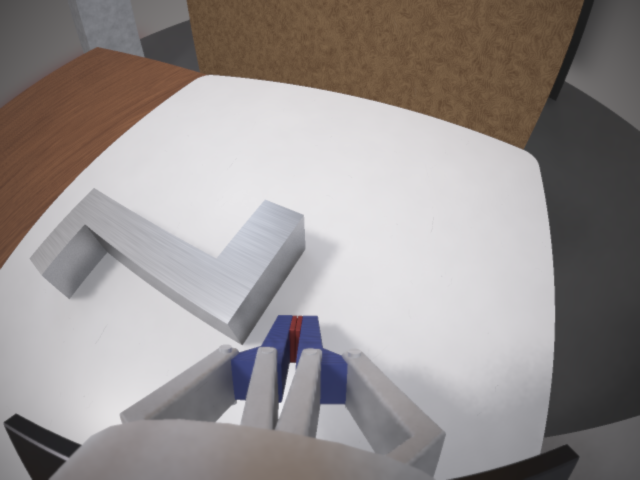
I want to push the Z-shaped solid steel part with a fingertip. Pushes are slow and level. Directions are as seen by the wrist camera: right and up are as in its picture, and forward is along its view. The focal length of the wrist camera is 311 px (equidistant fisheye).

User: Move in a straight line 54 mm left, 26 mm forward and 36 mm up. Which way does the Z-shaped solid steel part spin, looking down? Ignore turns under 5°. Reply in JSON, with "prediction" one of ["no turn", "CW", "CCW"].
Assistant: {"prediction": "CCW"}

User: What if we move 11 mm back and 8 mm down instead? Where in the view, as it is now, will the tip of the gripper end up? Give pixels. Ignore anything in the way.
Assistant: (296, 352)
